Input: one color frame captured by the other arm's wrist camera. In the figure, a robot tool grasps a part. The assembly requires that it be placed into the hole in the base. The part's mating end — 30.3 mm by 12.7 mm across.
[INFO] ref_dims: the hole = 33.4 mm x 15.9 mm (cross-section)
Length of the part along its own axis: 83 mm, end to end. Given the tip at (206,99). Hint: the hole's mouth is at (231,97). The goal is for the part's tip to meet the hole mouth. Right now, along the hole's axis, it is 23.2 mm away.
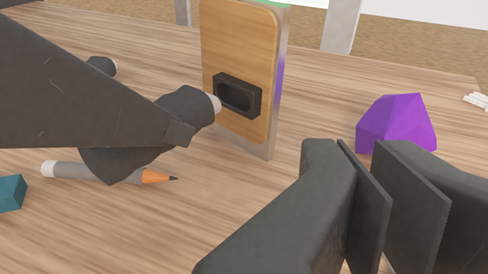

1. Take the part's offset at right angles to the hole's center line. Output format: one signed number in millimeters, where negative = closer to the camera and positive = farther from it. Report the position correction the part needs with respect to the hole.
2.0
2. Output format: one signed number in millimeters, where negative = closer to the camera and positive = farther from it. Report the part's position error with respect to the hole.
-2.0
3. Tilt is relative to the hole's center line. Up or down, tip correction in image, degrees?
Down 2.3°
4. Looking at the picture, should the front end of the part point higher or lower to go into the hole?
lower
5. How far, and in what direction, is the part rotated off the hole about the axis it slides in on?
3.4 degrees counterclockwise
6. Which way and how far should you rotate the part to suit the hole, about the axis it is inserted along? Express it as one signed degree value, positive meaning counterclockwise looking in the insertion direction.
-3.4°
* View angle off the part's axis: 54.9°
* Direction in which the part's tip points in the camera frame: [0.64, -0.48, 0.61]
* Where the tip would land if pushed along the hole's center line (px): (229,88)
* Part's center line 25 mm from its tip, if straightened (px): (177,113)
